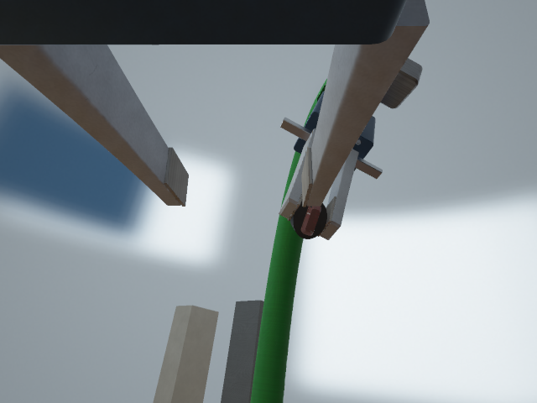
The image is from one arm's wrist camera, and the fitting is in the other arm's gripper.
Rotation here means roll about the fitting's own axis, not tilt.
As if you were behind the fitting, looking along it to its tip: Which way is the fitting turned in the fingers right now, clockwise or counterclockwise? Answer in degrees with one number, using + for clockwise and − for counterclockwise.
9
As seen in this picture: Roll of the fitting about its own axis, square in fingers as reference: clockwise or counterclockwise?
counterclockwise
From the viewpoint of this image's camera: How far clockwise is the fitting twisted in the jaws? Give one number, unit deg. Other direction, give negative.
-9
